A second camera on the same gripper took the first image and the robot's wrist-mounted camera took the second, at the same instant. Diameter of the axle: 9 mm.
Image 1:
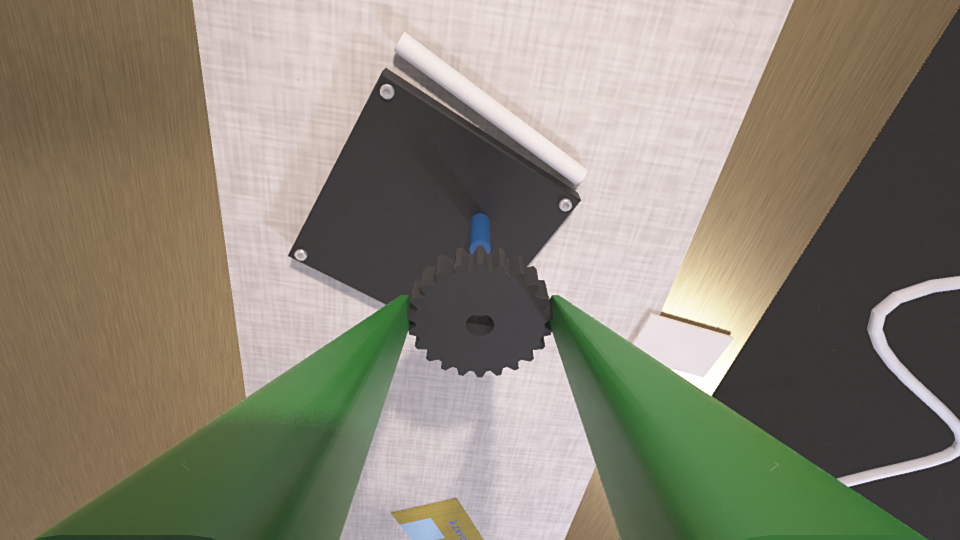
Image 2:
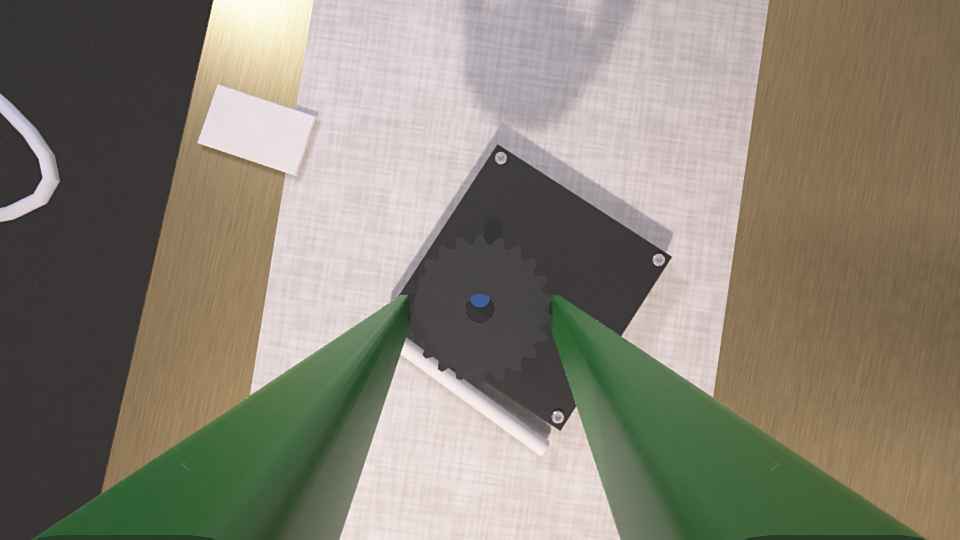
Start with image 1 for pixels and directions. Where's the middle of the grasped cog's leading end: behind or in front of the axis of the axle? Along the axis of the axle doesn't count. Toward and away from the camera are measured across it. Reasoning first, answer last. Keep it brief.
Leading end at (480, 305), axle at (480, 249)
Gap along the axis ≈ 44.2 mm
Pushed straight on, it lands at (480, 245)
Its miss has a component of 4.5 px toward the viewer
Scale that way ≈ 2.03 px/mm
Offset = 4.5 / 2.03 = 2.2 mm
Answer: In front
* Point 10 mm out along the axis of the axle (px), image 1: (480, 261)
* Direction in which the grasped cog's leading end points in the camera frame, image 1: [0.00, -0.54, 0.84]
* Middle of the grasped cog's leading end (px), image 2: (479, 307)
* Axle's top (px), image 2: (479, 296)
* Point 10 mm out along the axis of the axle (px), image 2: (479, 297)
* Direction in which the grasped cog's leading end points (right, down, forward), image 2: [0.00, 0.05, 1.00]
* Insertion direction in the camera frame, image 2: [0.00, 0.02, 1.00]
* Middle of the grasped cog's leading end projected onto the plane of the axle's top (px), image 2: (479, 301)
